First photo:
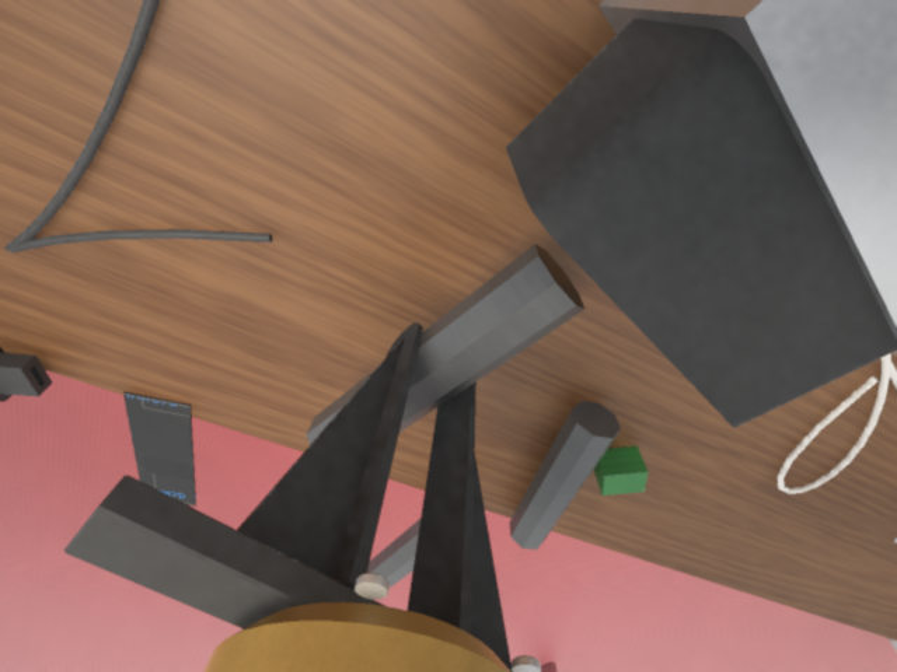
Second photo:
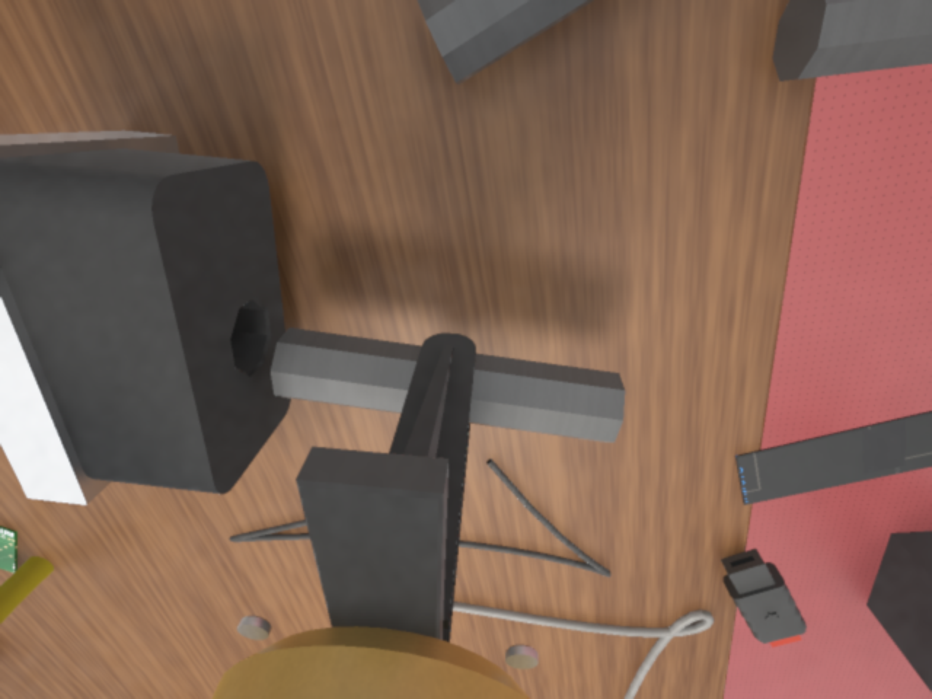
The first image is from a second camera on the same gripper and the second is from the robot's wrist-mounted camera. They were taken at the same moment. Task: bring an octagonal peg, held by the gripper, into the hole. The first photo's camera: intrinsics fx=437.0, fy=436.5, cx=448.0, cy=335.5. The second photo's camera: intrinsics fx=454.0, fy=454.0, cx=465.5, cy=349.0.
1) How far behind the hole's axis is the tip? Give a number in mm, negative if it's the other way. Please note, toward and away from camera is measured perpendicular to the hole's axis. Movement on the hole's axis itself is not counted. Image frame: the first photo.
-5
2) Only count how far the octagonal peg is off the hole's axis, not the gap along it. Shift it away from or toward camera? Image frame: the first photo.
Away
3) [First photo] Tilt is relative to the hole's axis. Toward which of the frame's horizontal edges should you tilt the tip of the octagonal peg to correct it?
Toward the top edge
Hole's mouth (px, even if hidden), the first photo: (607,268)
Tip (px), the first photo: (560,276)
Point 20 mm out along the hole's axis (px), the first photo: (552,309)
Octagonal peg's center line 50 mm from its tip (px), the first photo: (438,364)
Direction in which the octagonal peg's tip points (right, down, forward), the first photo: [0.72, -0.55, -0.42]
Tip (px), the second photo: (287,363)
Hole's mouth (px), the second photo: (252,337)
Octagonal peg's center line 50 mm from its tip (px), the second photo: (434,383)
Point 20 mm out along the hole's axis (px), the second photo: (312,343)
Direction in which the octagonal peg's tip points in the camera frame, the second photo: [-0.99, -0.14, 0.01]
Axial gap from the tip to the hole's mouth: 11 mm
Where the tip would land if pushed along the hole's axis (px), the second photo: (255,359)
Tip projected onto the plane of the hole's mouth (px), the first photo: (591,252)
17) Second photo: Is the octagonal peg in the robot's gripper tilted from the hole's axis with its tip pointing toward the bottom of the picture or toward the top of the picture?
Up
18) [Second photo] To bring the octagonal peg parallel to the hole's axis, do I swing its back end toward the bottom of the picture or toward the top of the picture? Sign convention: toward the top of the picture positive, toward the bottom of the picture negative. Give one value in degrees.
2
